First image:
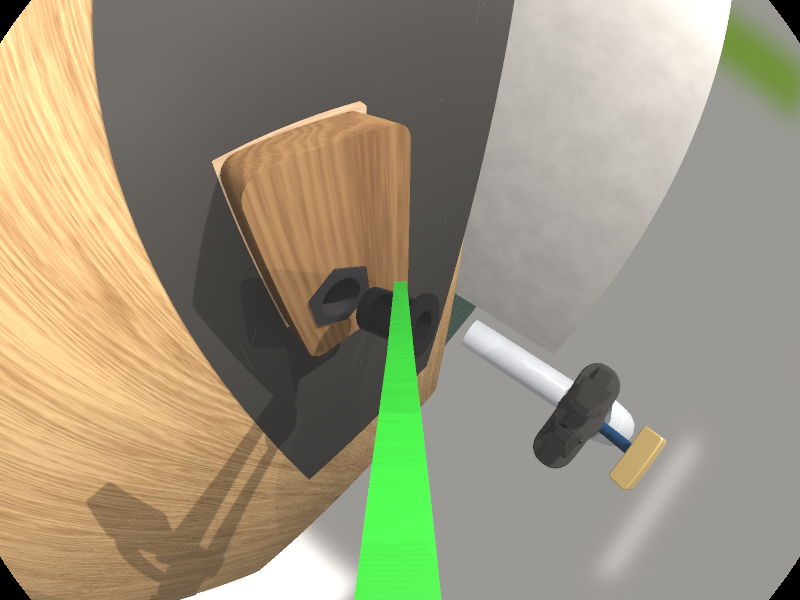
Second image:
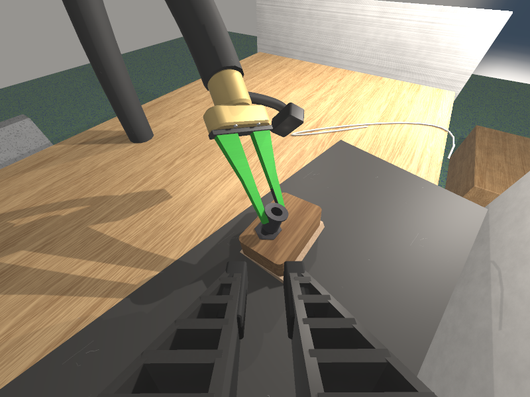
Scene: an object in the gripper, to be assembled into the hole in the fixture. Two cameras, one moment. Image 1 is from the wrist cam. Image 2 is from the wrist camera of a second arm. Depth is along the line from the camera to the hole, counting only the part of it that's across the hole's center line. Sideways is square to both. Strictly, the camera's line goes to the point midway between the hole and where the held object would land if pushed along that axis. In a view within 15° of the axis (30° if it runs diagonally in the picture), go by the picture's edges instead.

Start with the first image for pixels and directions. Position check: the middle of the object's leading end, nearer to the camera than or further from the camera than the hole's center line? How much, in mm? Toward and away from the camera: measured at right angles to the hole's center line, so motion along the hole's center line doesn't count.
5.1 mm further
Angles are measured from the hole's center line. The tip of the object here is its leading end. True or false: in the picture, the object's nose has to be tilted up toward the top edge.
True
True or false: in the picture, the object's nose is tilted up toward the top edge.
False
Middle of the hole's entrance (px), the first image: (341, 297)
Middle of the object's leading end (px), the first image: (371, 309)
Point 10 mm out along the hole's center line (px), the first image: (354, 309)
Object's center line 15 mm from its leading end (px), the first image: (397, 318)
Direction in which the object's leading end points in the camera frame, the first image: [-0.82, -0.25, 0.51]
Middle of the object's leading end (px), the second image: (270, 226)
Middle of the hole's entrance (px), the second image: (268, 228)
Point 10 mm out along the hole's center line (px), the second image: (267, 224)
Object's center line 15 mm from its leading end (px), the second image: (273, 218)
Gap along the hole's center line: 13.6 mm
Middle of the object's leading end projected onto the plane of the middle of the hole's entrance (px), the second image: (271, 232)
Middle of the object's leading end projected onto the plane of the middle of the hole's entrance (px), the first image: (354, 292)
